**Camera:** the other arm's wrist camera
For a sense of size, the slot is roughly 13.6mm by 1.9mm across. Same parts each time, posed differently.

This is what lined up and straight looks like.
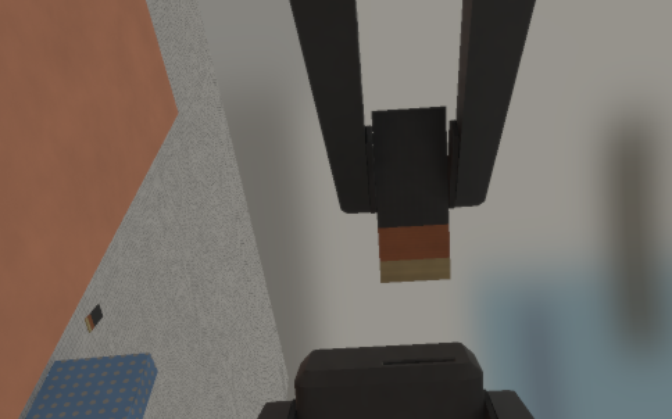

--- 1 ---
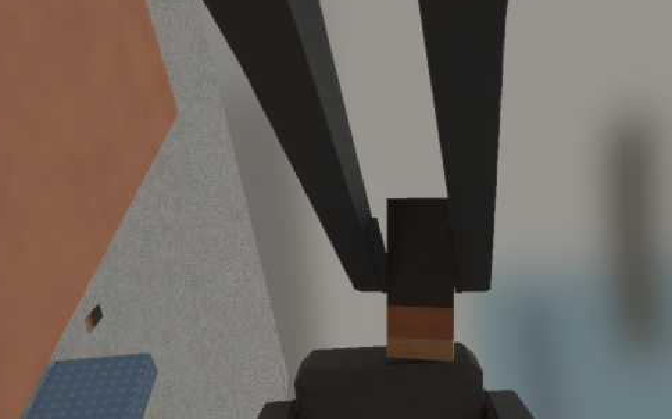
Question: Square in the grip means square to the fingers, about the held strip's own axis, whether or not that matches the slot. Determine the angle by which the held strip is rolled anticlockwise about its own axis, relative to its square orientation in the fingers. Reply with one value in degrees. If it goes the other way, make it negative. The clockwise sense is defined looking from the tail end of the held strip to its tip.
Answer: -3
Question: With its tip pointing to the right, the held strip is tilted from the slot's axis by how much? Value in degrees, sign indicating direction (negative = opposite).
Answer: -3
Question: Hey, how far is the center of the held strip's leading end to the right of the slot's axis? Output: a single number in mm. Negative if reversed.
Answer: +0.2
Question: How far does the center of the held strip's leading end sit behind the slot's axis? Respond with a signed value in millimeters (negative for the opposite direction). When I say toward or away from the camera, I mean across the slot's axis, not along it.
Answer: +0.4
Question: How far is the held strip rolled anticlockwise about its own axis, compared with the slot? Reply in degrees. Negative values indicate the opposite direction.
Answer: -17
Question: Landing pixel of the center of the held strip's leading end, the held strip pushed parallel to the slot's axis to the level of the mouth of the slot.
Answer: x=419, y=360
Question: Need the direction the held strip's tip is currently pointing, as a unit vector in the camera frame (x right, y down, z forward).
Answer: [0.01, 0.99, 0.16]
